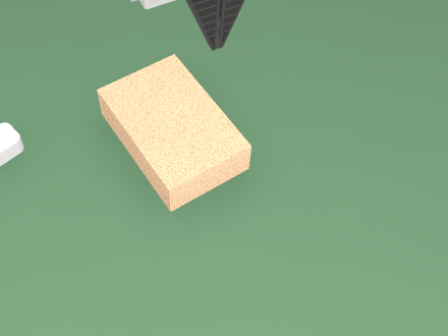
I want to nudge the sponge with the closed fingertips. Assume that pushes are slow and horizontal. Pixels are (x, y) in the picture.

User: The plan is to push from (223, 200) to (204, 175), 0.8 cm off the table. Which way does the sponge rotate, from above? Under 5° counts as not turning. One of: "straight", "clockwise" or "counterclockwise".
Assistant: straight
